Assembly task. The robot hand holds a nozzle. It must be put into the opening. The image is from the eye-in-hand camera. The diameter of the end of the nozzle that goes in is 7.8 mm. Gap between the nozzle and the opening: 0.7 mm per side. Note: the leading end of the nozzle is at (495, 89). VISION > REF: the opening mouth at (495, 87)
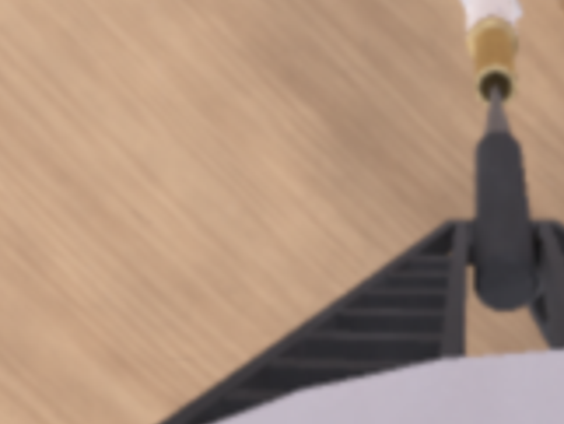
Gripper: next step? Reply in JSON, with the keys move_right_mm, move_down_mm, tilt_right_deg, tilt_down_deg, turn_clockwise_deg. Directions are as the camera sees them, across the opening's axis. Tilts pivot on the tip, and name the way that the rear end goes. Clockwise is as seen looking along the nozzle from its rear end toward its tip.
{"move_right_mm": 0.3, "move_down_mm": 0.5, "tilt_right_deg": 0, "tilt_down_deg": 0, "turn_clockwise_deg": 0}
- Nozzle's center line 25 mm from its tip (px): (496, 115)
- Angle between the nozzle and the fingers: 7°
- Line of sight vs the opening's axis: 14°
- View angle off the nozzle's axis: 15°
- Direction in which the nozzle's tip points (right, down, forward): [0.02, -0.25, 0.97]
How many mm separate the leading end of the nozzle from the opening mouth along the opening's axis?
Hard to tell when looking along the axis: roughly 0 to 19 mm. A look from the side would help.
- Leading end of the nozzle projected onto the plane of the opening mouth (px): (494, 85)
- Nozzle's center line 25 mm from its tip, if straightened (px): (496, 115)
